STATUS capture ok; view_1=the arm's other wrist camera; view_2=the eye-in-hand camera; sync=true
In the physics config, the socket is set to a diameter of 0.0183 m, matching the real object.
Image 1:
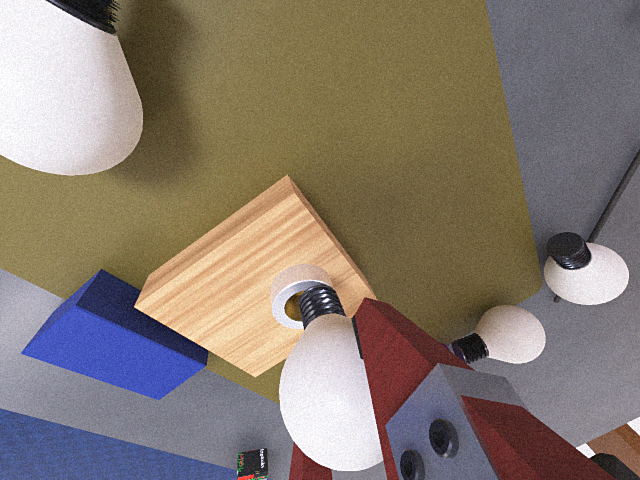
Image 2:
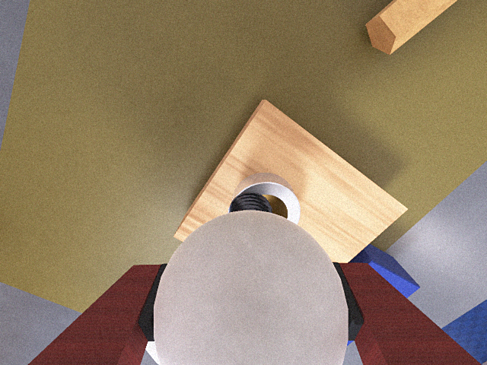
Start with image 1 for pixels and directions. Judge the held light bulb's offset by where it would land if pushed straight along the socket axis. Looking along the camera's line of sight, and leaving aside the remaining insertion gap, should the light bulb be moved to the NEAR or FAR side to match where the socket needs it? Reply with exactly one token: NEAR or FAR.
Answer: FAR
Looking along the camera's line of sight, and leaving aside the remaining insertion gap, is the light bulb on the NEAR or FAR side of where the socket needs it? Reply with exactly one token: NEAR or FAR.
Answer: NEAR
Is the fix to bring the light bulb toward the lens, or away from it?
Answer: Away from the lens, 3.5 mm.
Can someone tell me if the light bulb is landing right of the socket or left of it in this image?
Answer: It's landing right of it.
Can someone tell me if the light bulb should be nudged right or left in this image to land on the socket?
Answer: It should be nudged left.
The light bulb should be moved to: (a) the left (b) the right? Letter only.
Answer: a
